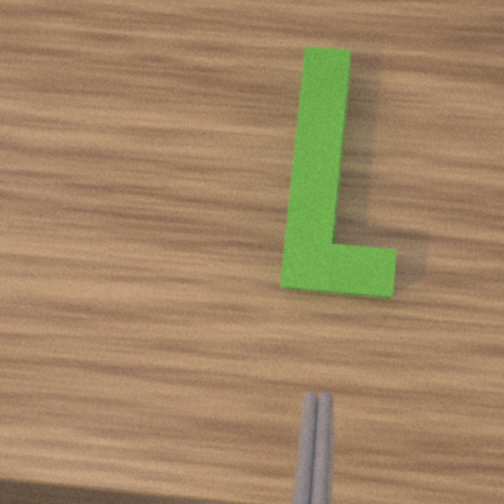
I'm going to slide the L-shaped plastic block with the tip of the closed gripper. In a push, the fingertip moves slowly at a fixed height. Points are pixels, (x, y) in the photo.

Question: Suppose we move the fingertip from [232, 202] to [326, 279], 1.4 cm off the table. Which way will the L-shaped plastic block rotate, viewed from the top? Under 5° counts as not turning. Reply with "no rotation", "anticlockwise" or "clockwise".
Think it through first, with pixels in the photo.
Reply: In the photo, it goes mostly right.
The center of mass is at [326, 192].
The push's line passes below the center of mass.
Pushing right, below the center of mass, turns it counterclockwise.
Answer: anticlockwise
